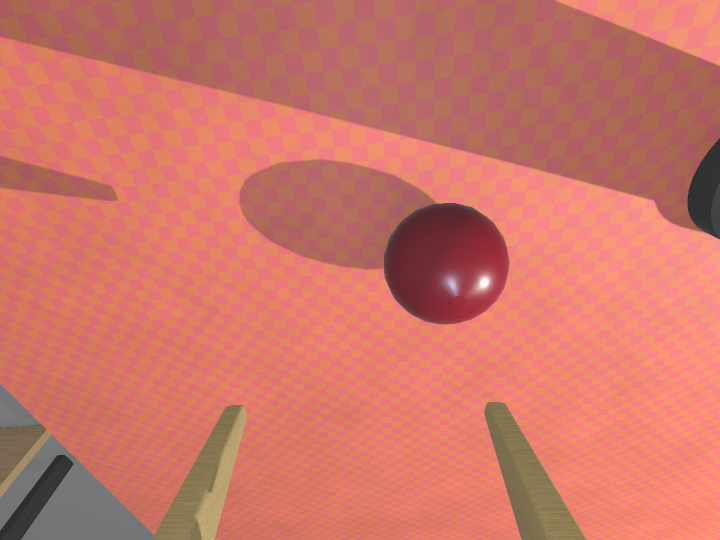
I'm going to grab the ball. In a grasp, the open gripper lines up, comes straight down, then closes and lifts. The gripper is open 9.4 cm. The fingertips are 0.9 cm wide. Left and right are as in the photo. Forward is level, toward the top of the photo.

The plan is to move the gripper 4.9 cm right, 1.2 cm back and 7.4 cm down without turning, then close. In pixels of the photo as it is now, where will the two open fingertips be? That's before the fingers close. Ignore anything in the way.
(366, 313) and (525, 311)

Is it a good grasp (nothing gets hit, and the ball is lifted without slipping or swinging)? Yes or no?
No

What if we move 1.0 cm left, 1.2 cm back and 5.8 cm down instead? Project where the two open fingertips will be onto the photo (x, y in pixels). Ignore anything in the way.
(260, 332) and (430, 330)

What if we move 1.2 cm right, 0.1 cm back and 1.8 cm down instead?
(284, 375) and (499, 373)

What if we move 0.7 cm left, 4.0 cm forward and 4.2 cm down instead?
(240, 268) and (457, 265)

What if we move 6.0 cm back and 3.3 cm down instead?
(281, 424) and (446, 422)

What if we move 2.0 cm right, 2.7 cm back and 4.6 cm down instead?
(314, 366) and (485, 364)

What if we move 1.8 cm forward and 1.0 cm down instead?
(244, 358) and (486, 355)

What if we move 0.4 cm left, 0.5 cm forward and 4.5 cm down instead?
(260, 323) and (450, 321)

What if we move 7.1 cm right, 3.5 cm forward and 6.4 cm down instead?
(411, 253) and (601, 250)
